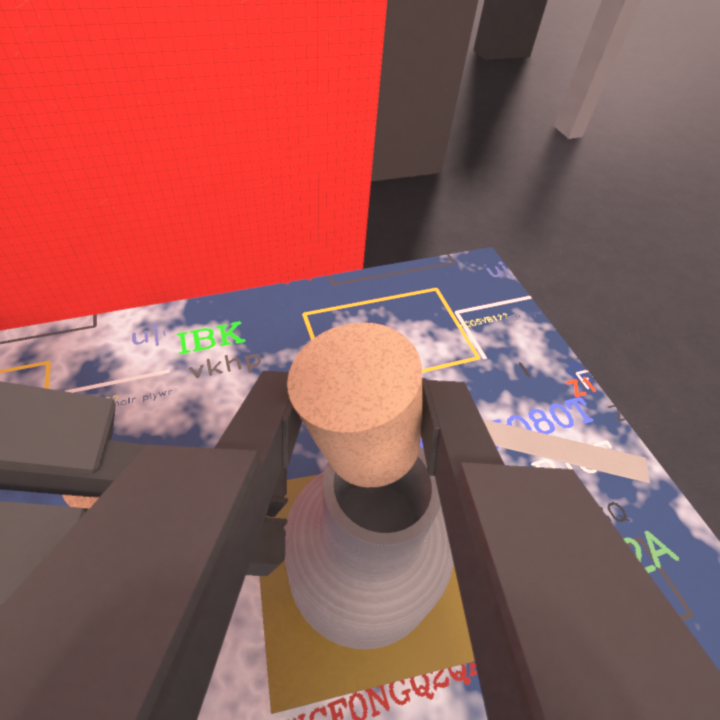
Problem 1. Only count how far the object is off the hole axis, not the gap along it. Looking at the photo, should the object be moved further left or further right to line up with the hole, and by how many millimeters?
Further right, 6 mm

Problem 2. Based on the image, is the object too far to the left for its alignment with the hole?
Yes

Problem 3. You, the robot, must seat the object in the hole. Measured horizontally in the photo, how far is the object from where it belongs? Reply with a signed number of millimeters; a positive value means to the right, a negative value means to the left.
-6 mm

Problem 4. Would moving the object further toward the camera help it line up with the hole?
Yes

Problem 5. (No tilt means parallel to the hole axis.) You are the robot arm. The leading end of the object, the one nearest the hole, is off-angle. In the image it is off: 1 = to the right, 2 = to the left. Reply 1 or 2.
1

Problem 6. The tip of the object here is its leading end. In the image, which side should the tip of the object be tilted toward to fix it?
Left

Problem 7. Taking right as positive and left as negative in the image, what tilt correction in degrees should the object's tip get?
-12°
